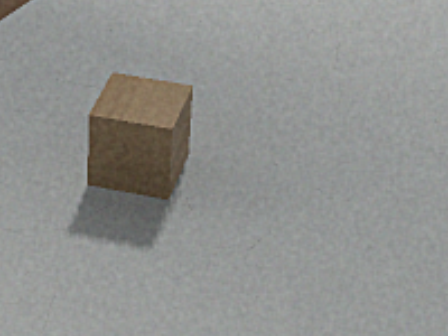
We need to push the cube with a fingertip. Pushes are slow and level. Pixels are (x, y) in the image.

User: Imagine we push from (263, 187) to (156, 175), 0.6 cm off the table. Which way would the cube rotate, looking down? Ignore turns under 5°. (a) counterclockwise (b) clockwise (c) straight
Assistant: b
